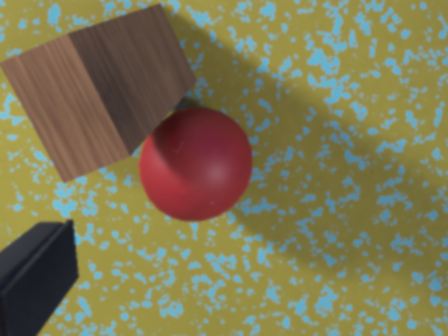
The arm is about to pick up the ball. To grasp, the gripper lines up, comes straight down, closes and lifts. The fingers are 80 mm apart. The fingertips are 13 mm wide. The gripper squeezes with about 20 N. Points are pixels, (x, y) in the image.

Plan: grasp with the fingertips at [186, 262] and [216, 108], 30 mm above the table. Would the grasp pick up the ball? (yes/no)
yes
